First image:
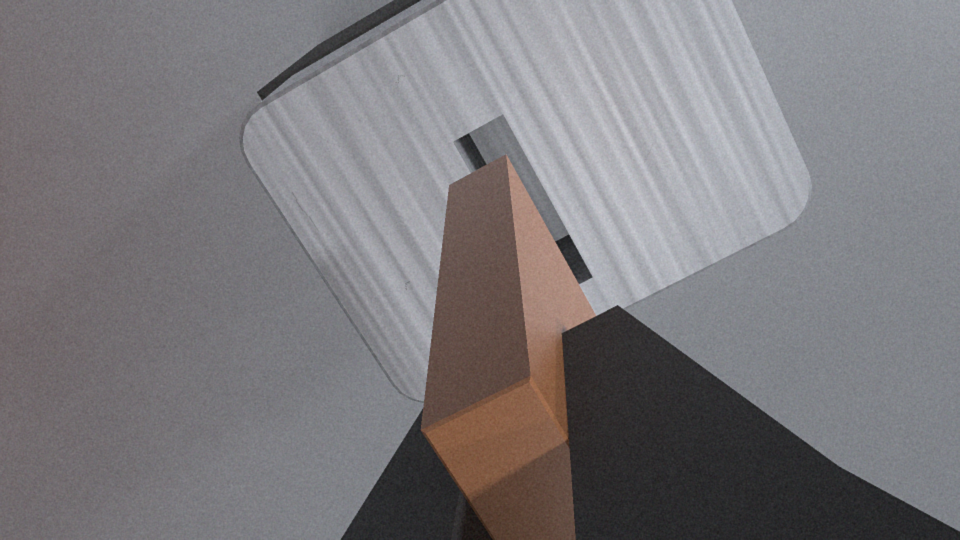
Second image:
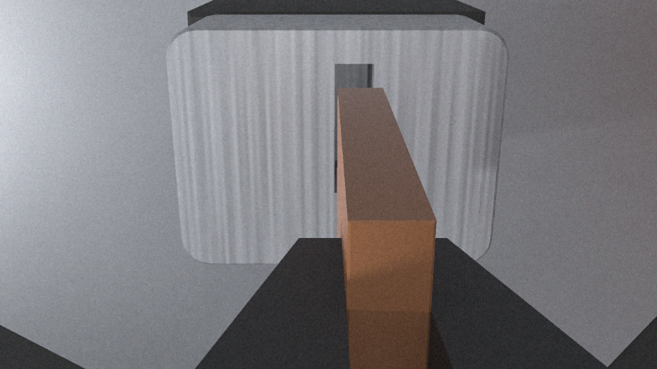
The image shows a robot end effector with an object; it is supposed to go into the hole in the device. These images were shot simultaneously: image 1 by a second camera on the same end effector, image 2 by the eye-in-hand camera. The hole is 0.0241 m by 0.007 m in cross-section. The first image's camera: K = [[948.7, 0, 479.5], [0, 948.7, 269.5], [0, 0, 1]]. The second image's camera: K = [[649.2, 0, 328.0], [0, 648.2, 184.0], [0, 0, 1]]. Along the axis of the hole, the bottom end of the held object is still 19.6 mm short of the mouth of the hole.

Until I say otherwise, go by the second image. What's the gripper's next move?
It's lined up and straight, so push it straight in.
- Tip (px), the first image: [532, 264]
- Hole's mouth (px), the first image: [524, 211]
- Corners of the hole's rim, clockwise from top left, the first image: [452, 141], [503, 114], [592, 277], [544, 301]
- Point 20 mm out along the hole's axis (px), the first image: [533, 266]
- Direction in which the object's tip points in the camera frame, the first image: [0.00, -0.35, 0.94]
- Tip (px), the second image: [358, 164]
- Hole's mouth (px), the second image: [353, 130]
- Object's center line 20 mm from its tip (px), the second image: [366, 214]
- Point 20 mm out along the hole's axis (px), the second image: [358, 165]
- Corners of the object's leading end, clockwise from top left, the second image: [337, 87], [382, 87], [378, 235], [336, 235]
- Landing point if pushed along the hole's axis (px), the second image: [354, 130]
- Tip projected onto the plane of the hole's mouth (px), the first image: [523, 211]

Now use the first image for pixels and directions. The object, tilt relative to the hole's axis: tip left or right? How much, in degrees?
0°
